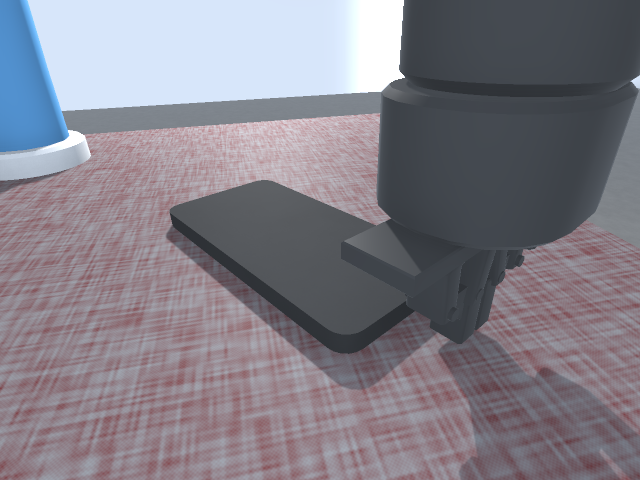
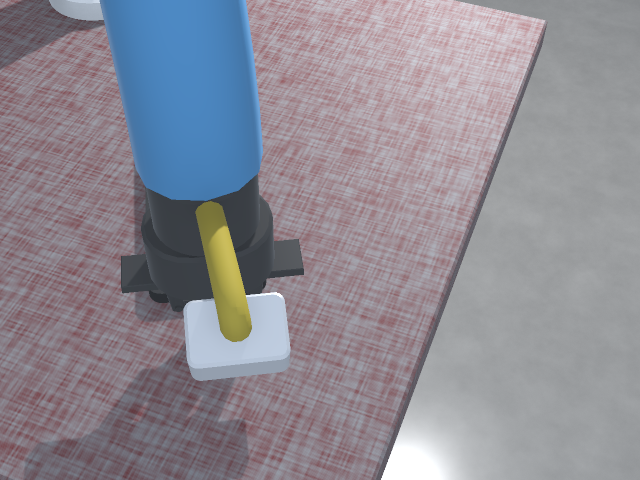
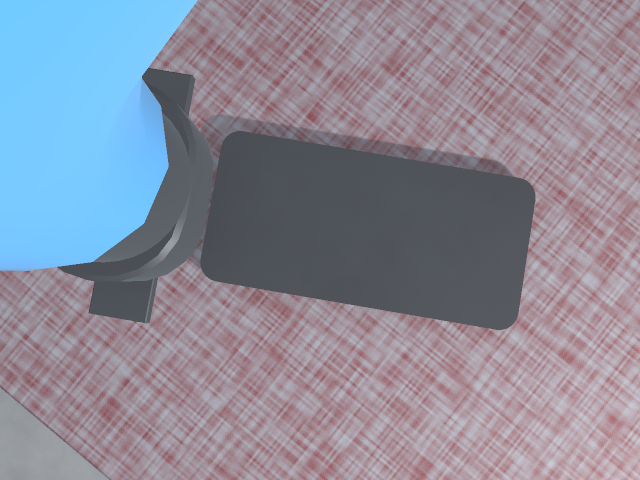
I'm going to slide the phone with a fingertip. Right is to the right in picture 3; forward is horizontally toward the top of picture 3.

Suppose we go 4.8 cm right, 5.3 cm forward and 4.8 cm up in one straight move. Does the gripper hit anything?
No
